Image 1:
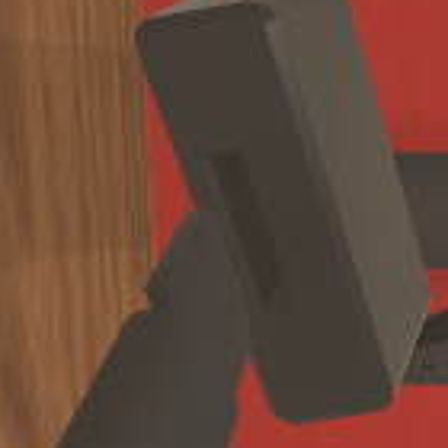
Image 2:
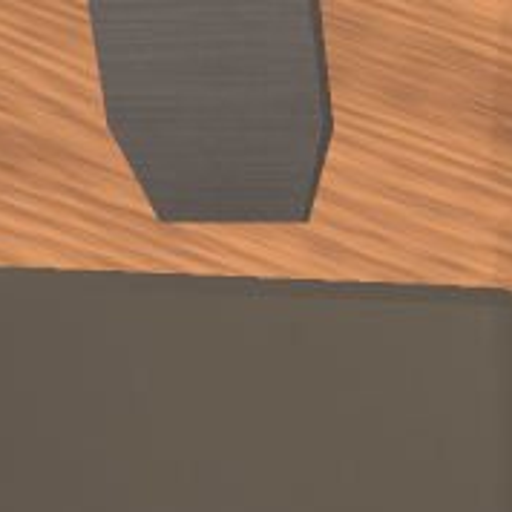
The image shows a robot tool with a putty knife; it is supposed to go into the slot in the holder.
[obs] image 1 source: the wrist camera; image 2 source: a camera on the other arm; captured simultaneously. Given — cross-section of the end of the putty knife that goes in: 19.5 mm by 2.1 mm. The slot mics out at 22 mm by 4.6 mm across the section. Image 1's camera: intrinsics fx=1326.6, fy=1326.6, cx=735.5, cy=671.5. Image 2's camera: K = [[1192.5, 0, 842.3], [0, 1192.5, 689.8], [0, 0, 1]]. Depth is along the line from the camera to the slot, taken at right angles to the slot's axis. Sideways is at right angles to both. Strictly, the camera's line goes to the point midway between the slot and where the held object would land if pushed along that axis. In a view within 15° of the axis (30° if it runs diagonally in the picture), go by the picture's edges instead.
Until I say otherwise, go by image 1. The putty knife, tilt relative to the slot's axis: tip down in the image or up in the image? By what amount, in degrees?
1° up
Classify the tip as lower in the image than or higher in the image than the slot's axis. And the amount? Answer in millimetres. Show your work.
Tip at [227, 262], slot at [251, 236]
Gap along the axis ≈ 6.4 mm
Pushed straight in, it lands at [239, 248]
Its miss has a component of 12.3 px down in the image
Scale that way ≈ 7.16 px/mm
Offset = 12.3 / 7.16 = 1.7 mm
=> 1.7 mm lower
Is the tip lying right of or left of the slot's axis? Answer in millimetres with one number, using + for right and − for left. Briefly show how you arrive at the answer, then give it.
Tip at [227, 262], slot at [251, 236]
Gap along the axis ≈ 6.4 mm
Pushed straight in, it lands at [239, 248]
Its miss has a component of 14.3 px left
Scale that way ≈ 7.07 px/mm
Offset = 14.3 / 7.07 = 2.0 mm
=> -2.0
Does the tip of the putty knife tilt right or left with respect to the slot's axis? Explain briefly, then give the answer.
Tip at [227, 262]
50 mm back along its center line: [166, 409]
If it were straight, that would be at [110, 401]
The difference has a component of 52.9 px right
At about 9.32 px/mm, that's 52.9 / 9.32 = 5.7 mm
Its back end leans asin(5.7 / 50) = 7° that way, so its tip points left
=> Left
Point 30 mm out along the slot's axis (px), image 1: [192, 305]
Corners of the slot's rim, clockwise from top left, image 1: [207, 159], [239, 154], [292, 307], [261, 312]
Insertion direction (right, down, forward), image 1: [-0.06, -0.56, 0.83]
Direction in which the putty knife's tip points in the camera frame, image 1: [-0.17, -0.57, 0.80]
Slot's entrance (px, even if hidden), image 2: [240, 293]
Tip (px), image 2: [234, 222]
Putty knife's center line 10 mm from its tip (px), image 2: [217, 101]
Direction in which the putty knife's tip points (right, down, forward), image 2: [0.00, 0.96, 0.29]
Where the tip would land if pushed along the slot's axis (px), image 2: [237, 296]
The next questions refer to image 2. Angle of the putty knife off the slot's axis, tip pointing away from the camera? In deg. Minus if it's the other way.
5
